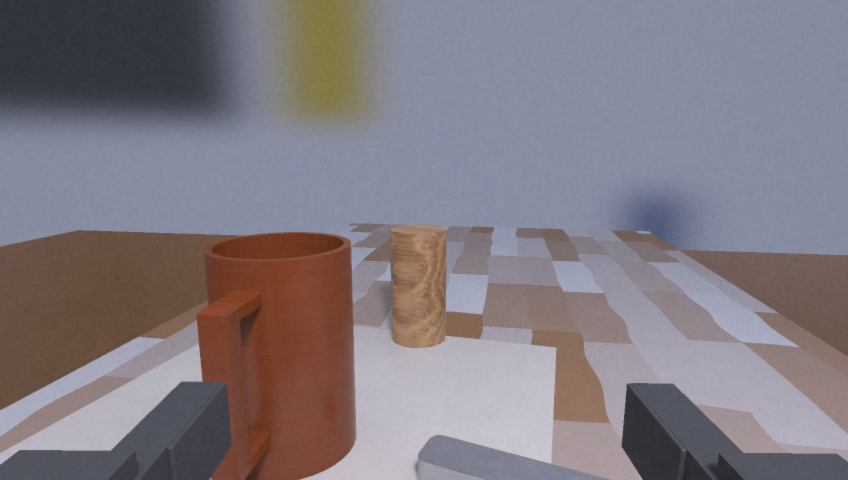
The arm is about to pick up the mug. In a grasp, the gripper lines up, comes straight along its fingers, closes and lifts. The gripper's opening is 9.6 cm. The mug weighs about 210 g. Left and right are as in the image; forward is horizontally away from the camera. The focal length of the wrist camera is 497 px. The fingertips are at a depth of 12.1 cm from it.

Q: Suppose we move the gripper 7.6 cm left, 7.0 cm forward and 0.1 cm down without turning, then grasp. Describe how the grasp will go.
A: It's held firmly, and lifts cleanly.

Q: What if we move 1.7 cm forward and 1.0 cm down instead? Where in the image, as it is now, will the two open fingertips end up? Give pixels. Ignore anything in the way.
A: (256, 414) and (596, 415)

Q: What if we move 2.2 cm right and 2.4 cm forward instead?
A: (338, 368) and (667, 369)

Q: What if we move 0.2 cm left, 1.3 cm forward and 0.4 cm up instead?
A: (239, 375) and (597, 376)

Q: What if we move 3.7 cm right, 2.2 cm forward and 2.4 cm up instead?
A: (388, 291) and (734, 292)

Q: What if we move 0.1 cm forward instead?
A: (231, 410) and (621, 412)

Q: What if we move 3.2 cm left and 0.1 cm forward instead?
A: (102, 410) and (491, 412)

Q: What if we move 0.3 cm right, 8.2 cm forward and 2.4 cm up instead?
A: (311, 245) and (553, 246)

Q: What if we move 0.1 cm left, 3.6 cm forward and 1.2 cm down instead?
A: (273, 385) and (573, 386)
